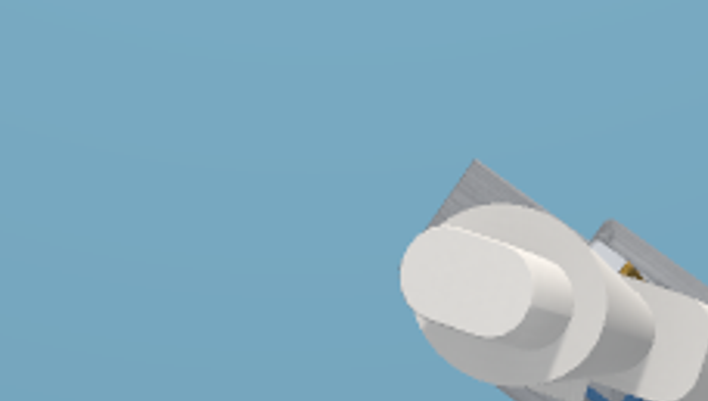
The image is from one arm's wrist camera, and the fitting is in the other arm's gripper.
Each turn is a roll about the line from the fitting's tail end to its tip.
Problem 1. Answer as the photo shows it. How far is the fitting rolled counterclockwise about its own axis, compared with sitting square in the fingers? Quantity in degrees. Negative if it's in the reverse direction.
17
